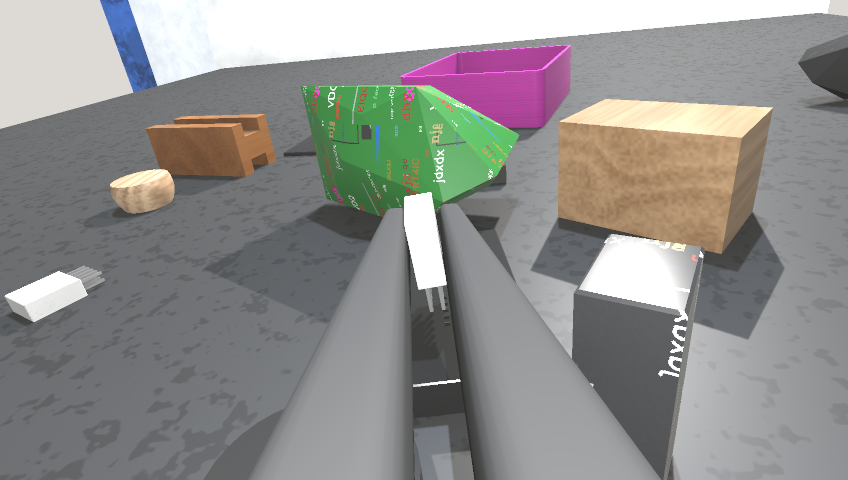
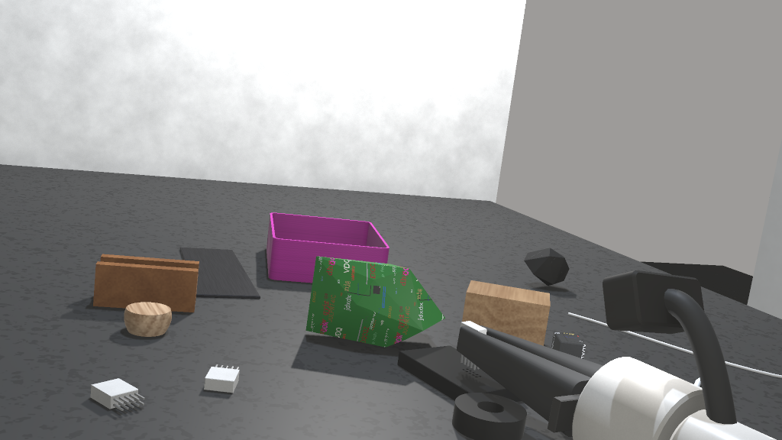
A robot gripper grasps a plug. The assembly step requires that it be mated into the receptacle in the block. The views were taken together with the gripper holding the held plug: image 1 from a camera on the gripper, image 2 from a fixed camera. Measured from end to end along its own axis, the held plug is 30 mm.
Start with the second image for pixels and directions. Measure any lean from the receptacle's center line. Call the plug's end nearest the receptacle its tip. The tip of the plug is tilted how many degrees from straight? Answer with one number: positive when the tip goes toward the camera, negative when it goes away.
-3°

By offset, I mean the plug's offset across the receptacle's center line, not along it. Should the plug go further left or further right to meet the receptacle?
right

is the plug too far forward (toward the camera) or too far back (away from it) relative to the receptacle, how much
too far forward, 3.7 mm

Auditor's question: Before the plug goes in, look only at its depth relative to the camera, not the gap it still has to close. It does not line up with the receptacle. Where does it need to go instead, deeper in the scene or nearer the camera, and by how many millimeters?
Deeper in the scene, 3.7 mm

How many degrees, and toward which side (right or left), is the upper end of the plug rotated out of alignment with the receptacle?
3° to the left
